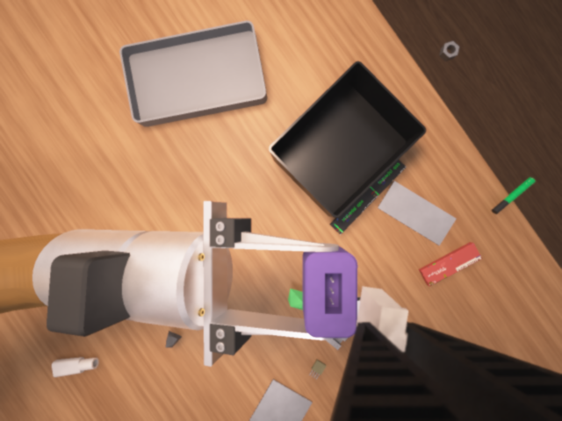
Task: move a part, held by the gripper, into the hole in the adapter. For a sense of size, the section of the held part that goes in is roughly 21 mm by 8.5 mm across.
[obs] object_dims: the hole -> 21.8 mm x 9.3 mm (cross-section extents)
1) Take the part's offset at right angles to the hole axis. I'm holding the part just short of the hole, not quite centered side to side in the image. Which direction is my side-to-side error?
Rightward.
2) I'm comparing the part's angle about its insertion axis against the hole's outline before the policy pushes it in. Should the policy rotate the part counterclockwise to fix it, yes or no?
Yes.
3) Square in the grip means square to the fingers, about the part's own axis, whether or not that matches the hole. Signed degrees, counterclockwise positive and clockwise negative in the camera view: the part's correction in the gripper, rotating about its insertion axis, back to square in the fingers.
8°
